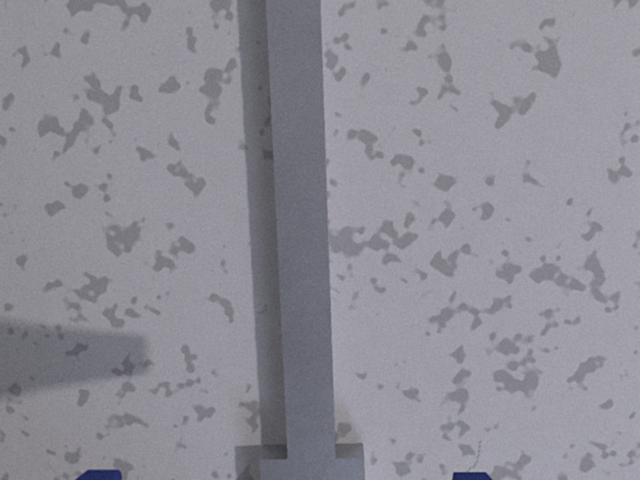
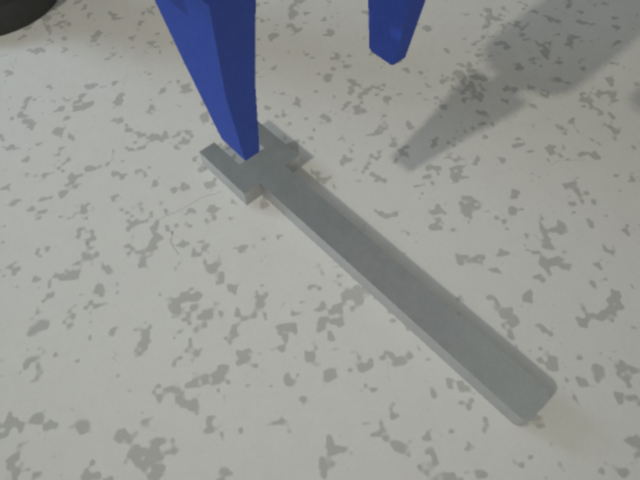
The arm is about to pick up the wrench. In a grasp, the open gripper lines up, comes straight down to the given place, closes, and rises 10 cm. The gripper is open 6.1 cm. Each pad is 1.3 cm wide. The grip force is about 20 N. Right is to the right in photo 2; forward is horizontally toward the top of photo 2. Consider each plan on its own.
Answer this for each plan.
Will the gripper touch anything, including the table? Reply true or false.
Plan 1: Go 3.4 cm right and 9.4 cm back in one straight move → false
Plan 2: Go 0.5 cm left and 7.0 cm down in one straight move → false
